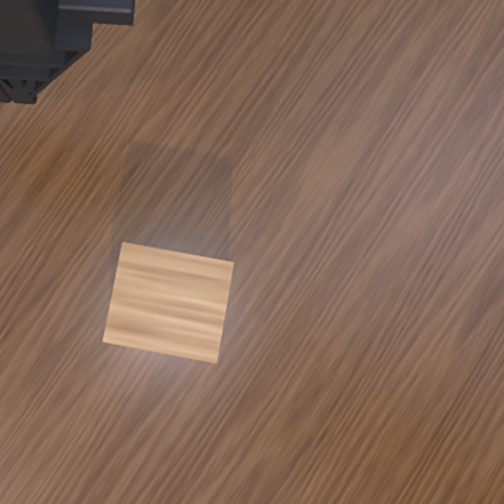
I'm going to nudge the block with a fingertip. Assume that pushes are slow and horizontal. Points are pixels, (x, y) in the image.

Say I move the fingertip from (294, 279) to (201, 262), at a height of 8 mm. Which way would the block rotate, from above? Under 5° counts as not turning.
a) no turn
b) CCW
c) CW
b
